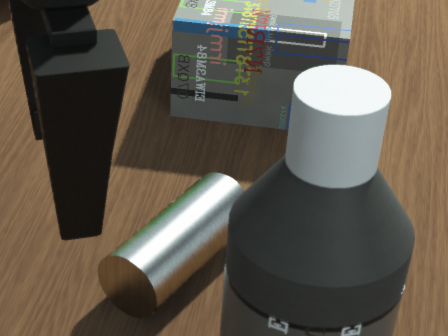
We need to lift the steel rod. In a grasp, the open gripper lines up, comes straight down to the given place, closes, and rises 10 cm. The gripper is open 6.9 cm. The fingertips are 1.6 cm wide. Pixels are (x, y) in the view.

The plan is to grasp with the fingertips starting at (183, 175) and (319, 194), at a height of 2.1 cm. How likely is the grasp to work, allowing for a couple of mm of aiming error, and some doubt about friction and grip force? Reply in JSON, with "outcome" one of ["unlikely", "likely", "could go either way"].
{"outcome": "unlikely"}
